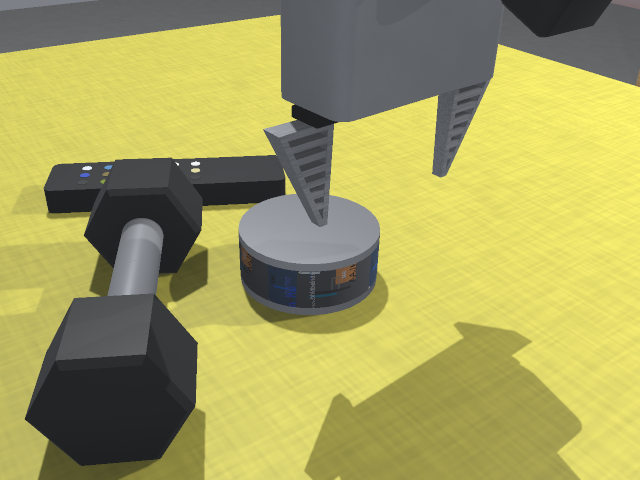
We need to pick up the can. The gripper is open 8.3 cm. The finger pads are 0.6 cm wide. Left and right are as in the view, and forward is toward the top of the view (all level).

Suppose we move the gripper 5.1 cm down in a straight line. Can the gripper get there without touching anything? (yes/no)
yes
